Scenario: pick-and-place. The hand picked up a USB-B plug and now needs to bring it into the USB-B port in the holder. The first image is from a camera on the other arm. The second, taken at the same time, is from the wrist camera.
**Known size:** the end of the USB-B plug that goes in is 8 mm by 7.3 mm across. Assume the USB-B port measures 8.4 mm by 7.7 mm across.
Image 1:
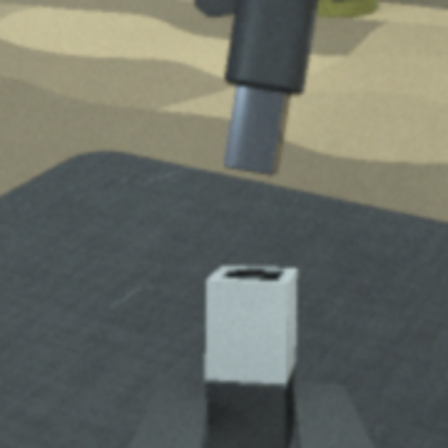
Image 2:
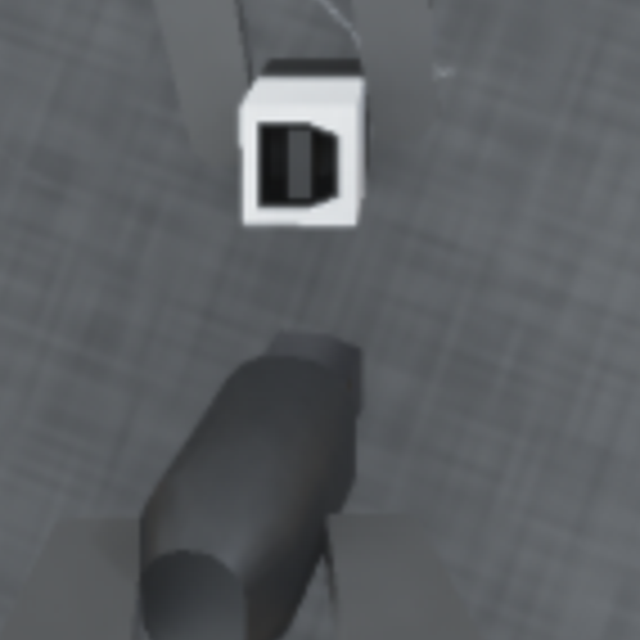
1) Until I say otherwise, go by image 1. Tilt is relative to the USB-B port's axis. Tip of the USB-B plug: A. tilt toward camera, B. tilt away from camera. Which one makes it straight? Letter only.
B

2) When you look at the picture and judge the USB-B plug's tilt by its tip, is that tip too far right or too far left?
The tip is too far left.

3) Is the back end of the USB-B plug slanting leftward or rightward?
It slants rightward.

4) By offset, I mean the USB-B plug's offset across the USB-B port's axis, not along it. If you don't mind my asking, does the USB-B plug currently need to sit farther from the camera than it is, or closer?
closer

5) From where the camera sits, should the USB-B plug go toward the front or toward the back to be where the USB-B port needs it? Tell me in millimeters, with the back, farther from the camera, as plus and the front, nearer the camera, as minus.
-15.9 mm

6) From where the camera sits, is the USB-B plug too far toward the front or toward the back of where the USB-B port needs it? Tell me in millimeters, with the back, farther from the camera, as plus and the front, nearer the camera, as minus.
+15.9 mm
